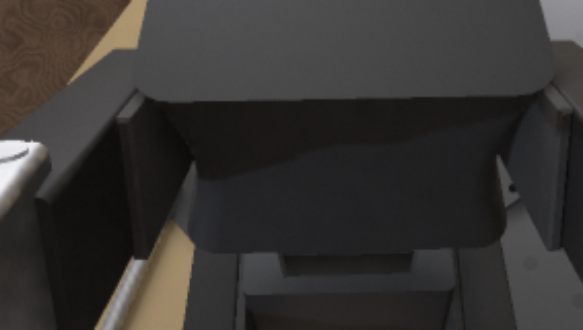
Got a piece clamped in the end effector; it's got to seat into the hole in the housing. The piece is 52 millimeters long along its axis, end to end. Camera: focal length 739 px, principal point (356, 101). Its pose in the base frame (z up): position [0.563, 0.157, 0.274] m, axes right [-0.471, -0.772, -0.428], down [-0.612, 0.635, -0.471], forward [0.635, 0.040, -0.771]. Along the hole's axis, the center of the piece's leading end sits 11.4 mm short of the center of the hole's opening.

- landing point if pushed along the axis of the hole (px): (348, 248)
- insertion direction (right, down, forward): [0.00, 0.63, 0.78]
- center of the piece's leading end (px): (347, 219)
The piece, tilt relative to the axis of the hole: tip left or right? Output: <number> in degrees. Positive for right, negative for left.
0
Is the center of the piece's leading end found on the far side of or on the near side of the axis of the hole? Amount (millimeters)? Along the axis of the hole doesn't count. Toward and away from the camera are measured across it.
2.5 mm to the near side
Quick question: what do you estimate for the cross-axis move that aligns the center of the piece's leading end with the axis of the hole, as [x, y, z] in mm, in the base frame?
[2.2, -1.1, -0.3]
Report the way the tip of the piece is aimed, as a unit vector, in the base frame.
[0.11, 0.43, -0.90]
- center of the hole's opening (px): (348, 237)
